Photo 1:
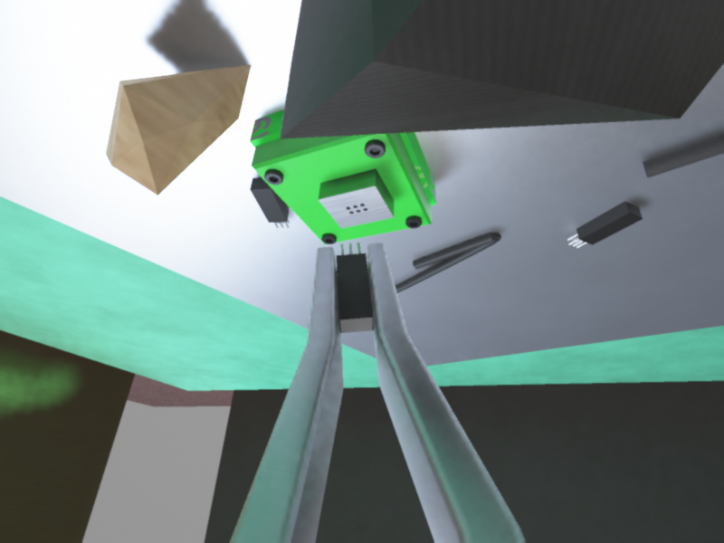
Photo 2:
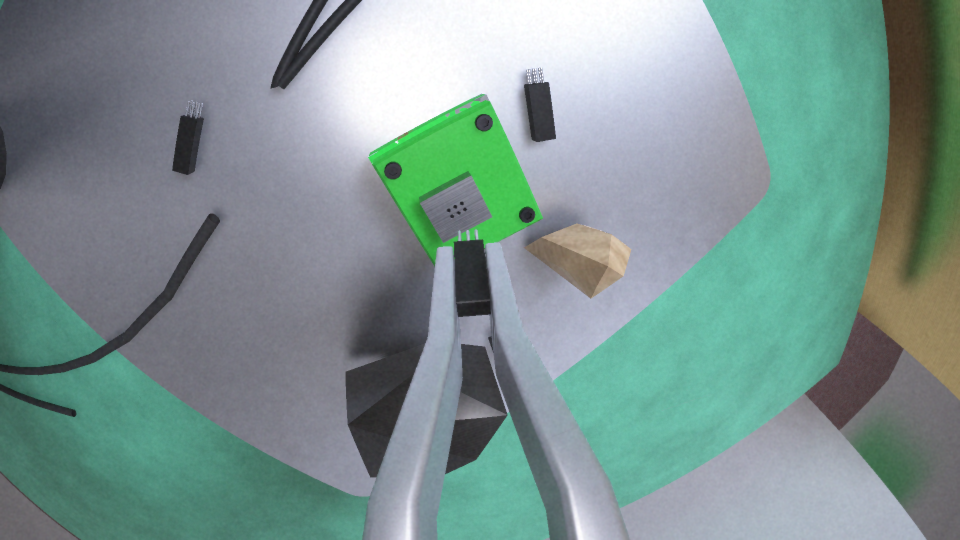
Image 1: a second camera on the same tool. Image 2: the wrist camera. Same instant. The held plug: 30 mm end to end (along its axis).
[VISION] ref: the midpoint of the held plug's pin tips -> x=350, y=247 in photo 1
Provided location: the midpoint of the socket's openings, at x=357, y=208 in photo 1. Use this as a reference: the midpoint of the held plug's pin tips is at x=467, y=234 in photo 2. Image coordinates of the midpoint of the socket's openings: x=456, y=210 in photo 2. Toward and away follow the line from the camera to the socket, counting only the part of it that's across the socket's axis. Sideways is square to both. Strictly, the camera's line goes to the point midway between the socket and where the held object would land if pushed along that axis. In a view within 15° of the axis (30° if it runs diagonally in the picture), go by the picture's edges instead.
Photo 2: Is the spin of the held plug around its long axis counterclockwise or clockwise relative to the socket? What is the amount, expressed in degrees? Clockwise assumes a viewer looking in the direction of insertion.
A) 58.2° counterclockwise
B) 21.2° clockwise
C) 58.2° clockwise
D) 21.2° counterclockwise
B
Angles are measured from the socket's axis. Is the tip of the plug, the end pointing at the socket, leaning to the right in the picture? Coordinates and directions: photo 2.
Yes
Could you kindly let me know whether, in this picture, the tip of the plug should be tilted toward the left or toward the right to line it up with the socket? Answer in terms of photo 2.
The tip should be tilted toward the left.
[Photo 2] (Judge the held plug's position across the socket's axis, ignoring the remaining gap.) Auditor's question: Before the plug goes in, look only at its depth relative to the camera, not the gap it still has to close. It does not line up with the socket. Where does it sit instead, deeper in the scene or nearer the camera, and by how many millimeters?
Deeper in the scene, 3 mm
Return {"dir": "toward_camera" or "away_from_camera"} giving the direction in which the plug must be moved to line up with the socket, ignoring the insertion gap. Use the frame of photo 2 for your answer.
{"dir": "toward_camera"}
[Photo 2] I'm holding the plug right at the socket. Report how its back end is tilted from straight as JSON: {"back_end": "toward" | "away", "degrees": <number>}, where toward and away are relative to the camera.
{"back_end": "away", "degrees": 14.2}
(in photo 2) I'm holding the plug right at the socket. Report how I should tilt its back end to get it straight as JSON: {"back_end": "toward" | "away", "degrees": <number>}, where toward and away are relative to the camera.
{"back_end": "toward", "degrees": 14.2}
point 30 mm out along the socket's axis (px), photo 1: x=351, y=291
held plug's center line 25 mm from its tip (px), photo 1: x=355, y=310
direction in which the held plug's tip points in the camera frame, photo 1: [-0.07, -0.71, 0.70]
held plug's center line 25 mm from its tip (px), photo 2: x=472, y=295
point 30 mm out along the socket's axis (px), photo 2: x=471, y=244
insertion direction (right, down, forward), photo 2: [-0.19, -0.46, 0.87]
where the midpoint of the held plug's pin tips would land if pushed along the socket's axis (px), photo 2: x=460, y=216
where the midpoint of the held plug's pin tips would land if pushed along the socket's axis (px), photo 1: x=353, y=204
